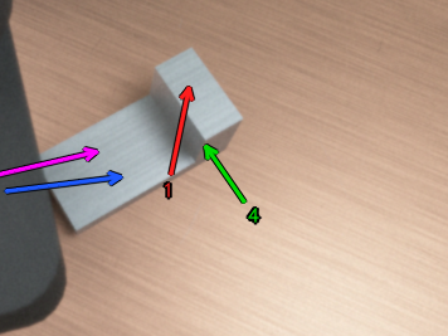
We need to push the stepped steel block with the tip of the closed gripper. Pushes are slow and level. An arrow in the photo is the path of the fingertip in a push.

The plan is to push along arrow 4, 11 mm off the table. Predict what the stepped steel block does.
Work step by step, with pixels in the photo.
The push goes from (243, 201) to (206, 146).
In the photo, it goes mostly up.
The center of mass is at (154, 135).
The push's line passes right of the center of mass.
Pushing up, right of the center of mass, turns it counterclockwise.
Answer: It slides, and turns counterclockwise by about 20° (seen from above).
